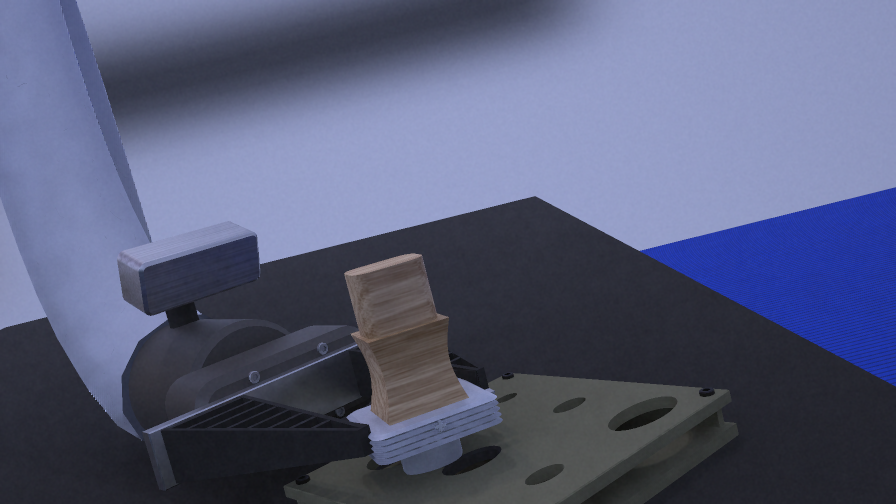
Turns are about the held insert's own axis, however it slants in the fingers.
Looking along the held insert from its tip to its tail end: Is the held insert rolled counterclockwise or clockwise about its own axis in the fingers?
counterclockwise

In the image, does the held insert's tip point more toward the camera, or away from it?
away

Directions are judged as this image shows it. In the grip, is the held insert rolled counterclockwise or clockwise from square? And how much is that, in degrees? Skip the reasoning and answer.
22° clockwise

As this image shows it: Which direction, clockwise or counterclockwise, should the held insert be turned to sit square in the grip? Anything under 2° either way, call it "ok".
counterclockwise
